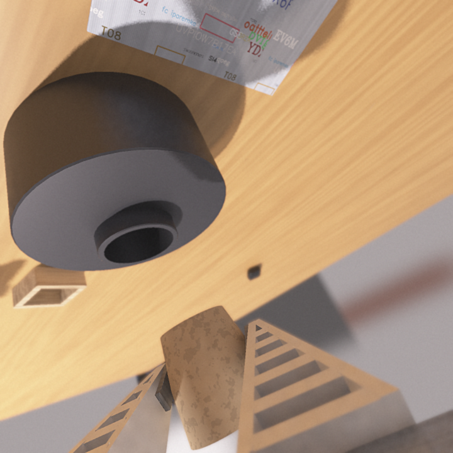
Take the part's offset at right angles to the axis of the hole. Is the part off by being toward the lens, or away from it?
Toward the lens, 13.2 mm.
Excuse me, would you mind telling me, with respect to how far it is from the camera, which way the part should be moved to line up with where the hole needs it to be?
Farther from the camera
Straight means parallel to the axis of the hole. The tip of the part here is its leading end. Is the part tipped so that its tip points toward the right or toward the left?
Its tip points toward the left.
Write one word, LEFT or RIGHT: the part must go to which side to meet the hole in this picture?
LEFT
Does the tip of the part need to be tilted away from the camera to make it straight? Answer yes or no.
yes
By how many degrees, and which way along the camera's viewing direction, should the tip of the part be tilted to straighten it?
2° away from the camera
